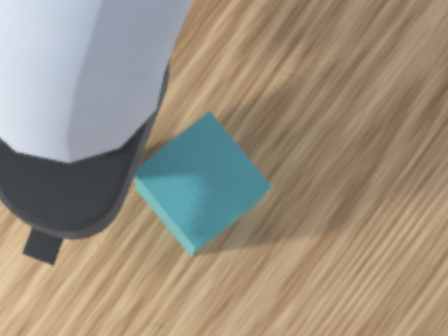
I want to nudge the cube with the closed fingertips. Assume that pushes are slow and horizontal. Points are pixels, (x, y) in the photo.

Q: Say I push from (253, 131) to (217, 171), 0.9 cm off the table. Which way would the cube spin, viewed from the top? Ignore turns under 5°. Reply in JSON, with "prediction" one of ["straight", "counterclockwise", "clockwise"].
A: {"prediction": "straight"}
